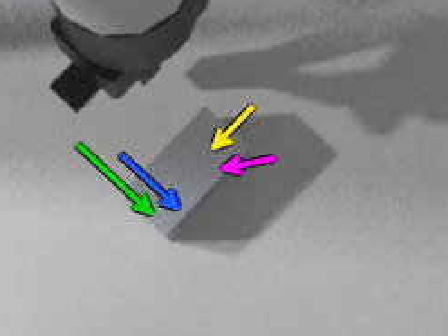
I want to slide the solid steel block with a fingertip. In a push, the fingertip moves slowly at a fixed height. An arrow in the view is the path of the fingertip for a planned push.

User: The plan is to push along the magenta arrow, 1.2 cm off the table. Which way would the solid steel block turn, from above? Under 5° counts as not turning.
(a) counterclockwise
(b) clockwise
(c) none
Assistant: a
